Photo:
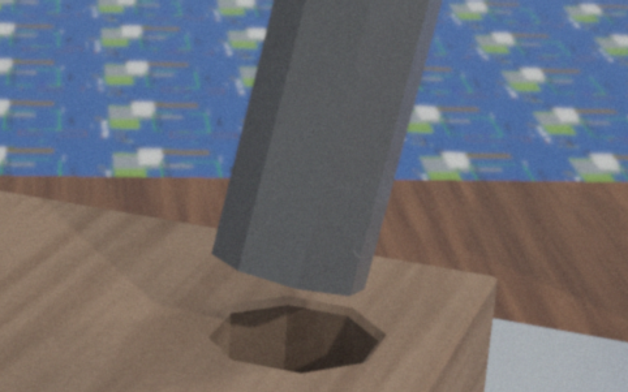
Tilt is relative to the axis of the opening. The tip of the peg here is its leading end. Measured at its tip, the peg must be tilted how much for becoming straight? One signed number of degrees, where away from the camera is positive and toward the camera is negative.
+12°

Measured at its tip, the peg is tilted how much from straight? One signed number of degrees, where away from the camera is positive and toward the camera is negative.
-12°

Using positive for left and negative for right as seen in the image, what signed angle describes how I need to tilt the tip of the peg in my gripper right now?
-11°

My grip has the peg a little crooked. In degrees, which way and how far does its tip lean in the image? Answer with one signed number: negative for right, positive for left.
11°

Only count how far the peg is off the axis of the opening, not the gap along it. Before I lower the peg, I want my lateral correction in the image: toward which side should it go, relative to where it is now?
The right.

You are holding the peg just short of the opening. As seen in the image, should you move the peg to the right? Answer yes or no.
Yes
